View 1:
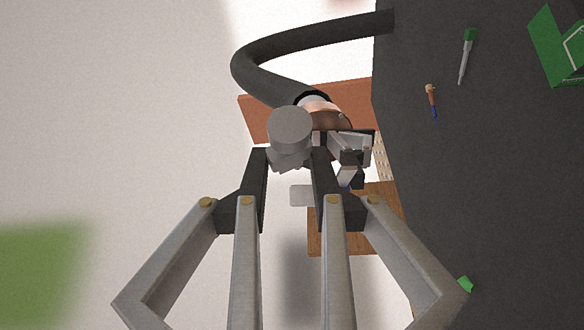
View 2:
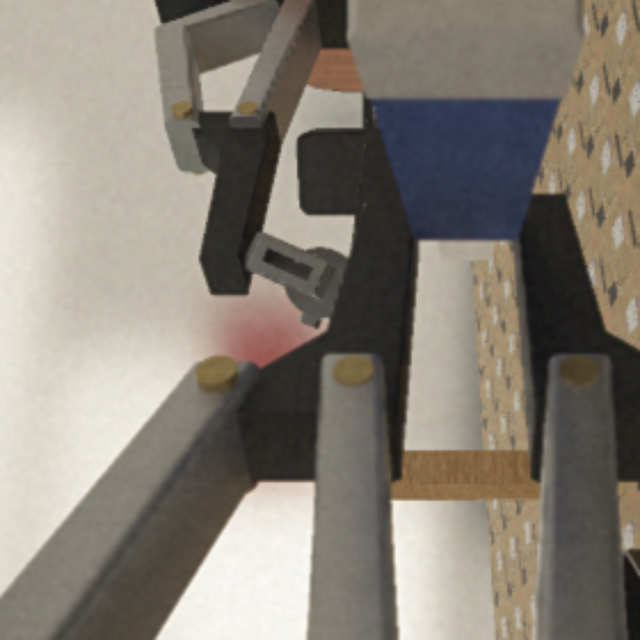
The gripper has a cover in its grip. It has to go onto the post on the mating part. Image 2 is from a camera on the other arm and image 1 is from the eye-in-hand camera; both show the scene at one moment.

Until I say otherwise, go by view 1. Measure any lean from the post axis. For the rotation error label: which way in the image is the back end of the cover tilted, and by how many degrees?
Right, 2°
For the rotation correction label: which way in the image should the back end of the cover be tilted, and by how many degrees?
Left, 2°
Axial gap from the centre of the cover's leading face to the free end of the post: 3.3 mm
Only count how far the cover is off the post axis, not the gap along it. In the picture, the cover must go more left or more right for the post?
More right
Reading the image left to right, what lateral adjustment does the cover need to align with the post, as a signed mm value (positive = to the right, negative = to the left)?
+32.7 mm
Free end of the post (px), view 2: (466, 253)
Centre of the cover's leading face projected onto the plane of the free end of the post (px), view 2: (283, 261)
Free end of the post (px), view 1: (349, 167)
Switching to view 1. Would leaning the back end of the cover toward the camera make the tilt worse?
Yes
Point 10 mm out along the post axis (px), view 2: (466, 262)
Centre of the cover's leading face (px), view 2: (287, 264)
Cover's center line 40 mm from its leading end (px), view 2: (324, 284)
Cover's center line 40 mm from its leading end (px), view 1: (289, 132)
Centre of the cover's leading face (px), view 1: (288, 164)
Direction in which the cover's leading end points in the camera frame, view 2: [-0.01, -0.13, -0.99]
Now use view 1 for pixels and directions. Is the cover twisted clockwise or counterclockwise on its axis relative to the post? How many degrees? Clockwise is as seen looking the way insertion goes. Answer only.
Counterclockwise, 24°
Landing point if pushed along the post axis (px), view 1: (288, 166)
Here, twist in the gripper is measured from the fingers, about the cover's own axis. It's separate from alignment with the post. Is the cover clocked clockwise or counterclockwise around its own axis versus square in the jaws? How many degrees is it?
Counterclockwise, 24°
